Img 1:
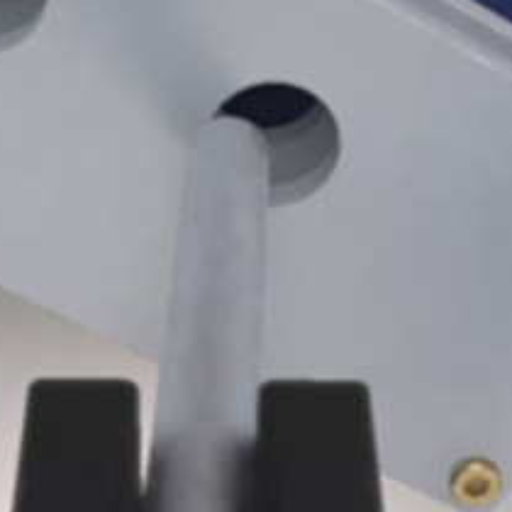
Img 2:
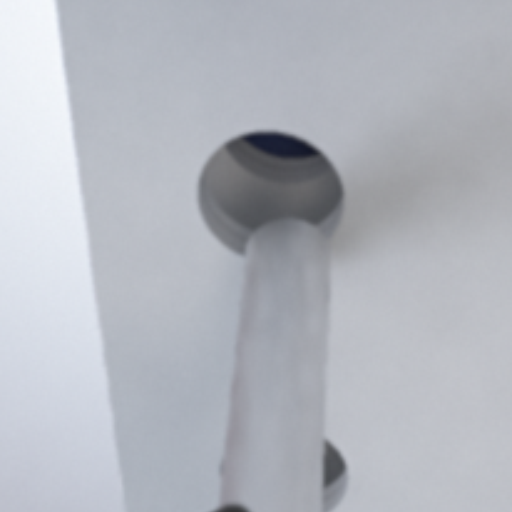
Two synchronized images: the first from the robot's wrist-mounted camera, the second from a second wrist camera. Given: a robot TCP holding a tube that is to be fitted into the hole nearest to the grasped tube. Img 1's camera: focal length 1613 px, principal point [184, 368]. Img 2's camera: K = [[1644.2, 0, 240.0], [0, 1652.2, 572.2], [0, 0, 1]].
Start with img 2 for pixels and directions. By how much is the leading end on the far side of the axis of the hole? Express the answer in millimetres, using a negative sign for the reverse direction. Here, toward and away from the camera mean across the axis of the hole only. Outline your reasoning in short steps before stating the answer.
Img 2: leading end at [288, 256], hole at [270, 198]
Img 1: leading end at [228, 154], hole at [272, 145]
Let g be the gap along the axis, d the offset away from img 2's camera, and s the offset to the right in img 2
s ≈ 2.9 mm
In img 2 it looks 5.2 mm out along the axis: 0.51 g + 0.86 d - 0.01 s = 5.2
In img 1 it looks 0.5 mm out along the axis: 0.41 g - 0.67 d + 0.62 s = 0.5
Solving: g = 3.4 mm, d = 4.0 mm
=> +4.0
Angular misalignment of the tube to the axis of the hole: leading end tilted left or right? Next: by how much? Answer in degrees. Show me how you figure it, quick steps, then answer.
Leading end at [288, 256]
30 mm back along its center line: [274, 443]
If it were straight, that would be at [257, 436]
The difference has a component of 18.6 px right
At about 11.11 px/mm, that's 18.6 / 11.11 = 1.7 mm
Its back end leans asin(1.7 / 30) = 3° that way, so its leading end points left
=> Left, 3°
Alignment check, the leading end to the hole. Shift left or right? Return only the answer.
Left
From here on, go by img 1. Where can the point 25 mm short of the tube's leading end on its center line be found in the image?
[218, 269]
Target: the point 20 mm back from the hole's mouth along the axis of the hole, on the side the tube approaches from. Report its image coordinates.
[279, 227]
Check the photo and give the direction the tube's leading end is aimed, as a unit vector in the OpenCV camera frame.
[0.06, -0.56, 0.83]
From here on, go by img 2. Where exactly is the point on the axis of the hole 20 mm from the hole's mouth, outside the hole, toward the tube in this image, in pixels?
[248, 308]
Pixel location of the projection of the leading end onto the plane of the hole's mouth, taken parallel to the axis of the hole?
[291, 237]
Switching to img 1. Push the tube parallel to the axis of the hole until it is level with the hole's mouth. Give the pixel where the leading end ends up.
[227, 141]
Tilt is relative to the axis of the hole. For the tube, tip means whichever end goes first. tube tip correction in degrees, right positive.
-3
